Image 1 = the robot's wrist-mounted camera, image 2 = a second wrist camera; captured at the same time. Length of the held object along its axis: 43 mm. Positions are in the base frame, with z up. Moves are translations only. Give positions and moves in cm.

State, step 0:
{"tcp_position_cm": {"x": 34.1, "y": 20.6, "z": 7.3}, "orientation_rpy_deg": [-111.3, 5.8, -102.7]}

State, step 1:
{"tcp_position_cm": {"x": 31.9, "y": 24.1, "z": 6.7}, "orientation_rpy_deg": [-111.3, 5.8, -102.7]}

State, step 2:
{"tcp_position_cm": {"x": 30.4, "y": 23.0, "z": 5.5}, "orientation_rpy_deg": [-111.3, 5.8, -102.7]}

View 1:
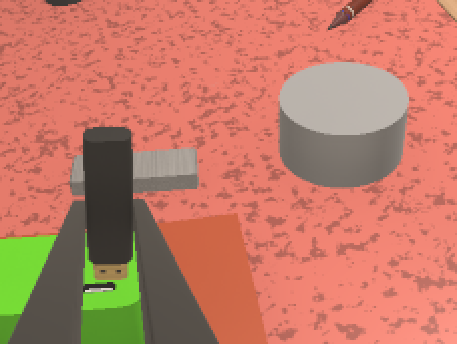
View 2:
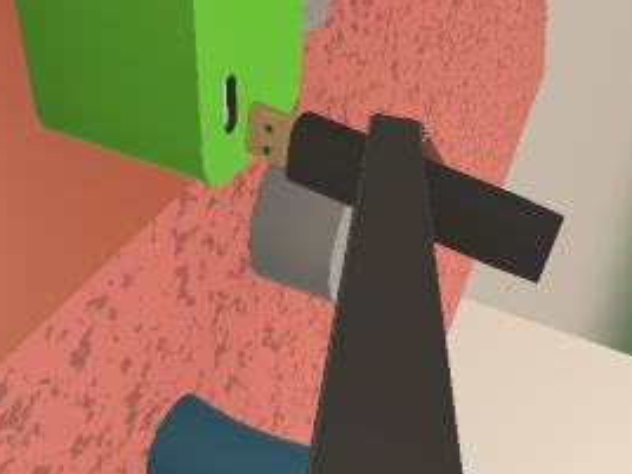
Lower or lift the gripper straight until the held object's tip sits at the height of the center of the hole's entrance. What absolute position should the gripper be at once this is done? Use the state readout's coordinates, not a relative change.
{"x": 30.4, "y": 23.0, "z": 5.3}
